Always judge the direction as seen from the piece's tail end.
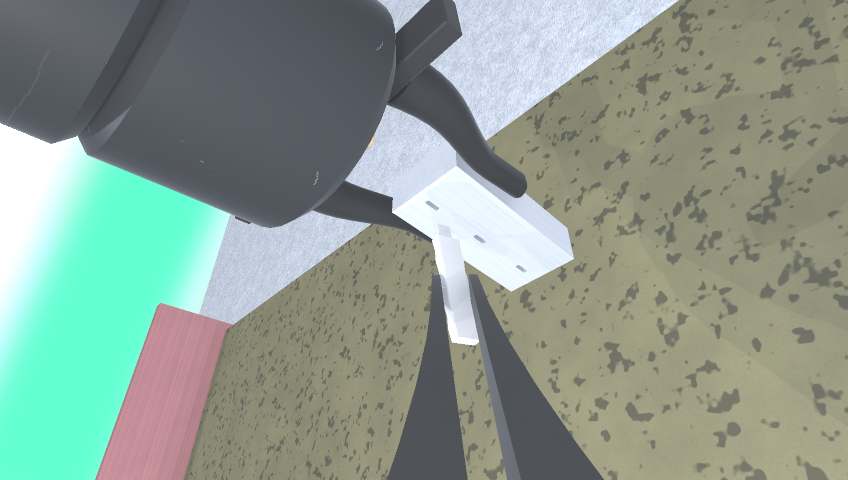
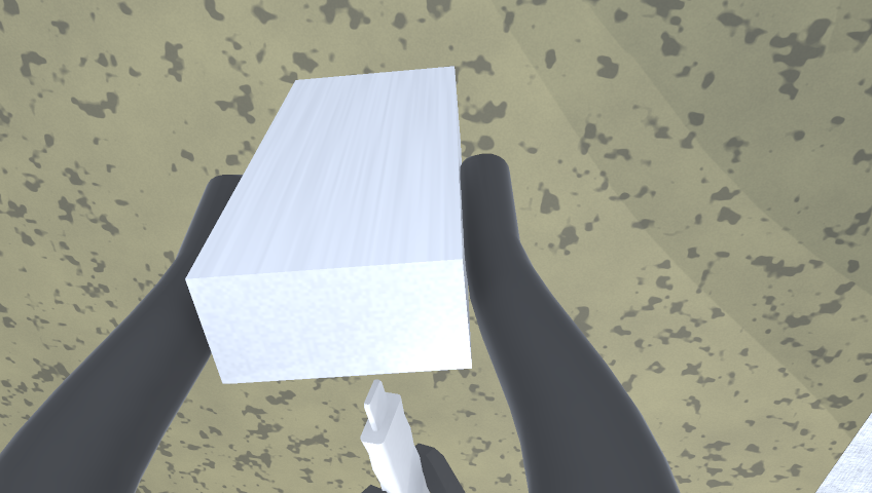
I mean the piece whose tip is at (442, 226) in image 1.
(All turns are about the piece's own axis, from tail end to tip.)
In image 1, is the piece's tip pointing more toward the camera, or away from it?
Away
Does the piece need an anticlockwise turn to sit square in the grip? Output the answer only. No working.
Yes
